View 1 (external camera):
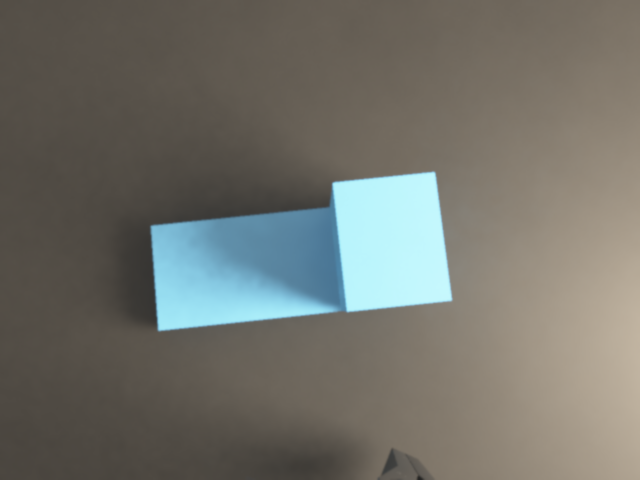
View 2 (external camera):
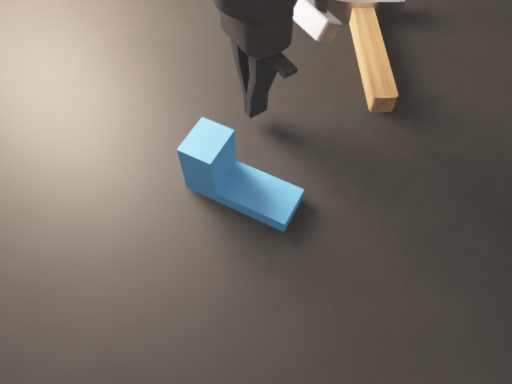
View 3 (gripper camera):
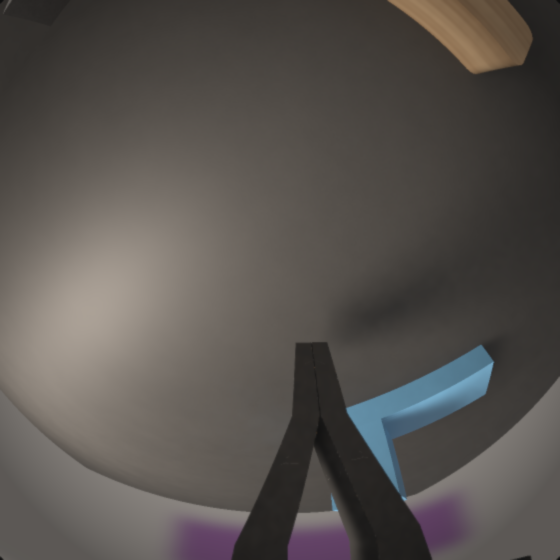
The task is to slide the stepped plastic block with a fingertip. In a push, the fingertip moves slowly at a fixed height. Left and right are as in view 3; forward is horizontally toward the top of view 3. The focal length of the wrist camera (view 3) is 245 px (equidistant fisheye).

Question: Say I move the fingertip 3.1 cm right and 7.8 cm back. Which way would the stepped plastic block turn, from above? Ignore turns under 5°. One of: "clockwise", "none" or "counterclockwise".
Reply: counterclockwise
